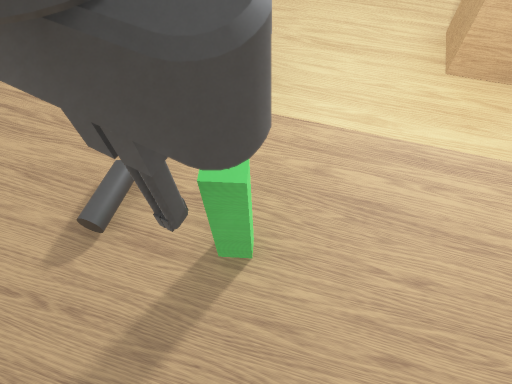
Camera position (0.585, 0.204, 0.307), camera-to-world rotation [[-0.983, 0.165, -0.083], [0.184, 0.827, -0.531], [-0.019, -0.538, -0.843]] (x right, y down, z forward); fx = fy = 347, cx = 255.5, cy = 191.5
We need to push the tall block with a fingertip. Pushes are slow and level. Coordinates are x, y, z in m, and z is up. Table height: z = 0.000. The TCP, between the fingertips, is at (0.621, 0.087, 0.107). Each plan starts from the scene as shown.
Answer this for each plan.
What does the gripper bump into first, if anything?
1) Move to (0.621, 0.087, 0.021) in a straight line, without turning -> Nothing
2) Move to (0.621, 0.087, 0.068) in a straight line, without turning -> Nothing
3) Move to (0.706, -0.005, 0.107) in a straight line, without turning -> Nothing
